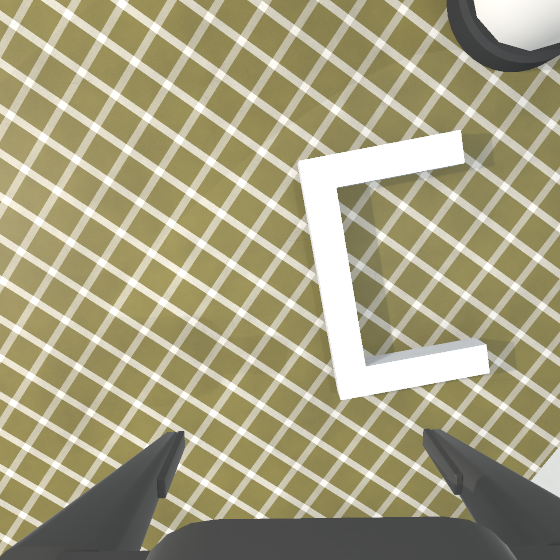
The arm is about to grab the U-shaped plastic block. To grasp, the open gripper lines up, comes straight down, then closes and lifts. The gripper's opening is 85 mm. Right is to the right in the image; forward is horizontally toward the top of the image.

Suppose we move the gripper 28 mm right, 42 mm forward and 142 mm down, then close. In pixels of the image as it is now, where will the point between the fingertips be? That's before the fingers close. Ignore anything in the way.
(331, 270)

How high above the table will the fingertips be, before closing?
10 mm

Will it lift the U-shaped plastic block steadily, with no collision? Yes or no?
Yes

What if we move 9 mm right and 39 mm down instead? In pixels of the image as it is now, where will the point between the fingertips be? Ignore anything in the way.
(319, 393)

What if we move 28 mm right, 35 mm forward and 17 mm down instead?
(373, 329)
